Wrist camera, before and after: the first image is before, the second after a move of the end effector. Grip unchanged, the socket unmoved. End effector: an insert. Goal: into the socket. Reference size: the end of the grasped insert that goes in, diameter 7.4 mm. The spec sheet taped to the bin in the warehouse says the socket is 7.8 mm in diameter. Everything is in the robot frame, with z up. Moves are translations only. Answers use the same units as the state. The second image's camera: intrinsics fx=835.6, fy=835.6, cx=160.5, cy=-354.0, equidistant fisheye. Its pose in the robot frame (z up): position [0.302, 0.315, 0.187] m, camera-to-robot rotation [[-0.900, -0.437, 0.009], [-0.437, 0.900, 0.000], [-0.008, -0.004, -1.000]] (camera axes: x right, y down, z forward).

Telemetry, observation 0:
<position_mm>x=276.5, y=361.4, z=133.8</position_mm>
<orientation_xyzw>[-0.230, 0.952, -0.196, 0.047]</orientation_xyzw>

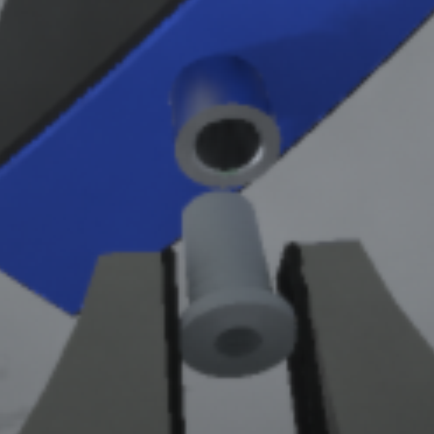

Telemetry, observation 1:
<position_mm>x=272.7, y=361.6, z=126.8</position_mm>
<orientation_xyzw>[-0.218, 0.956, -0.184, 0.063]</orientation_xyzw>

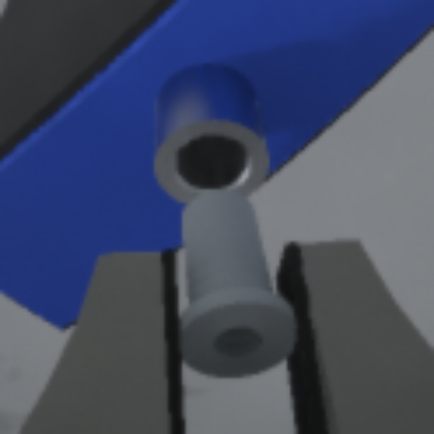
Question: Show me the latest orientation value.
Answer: [-0.218, 0.956, -0.184, 0.063]
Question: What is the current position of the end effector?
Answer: x=272.7, y=361.6, z=126.8
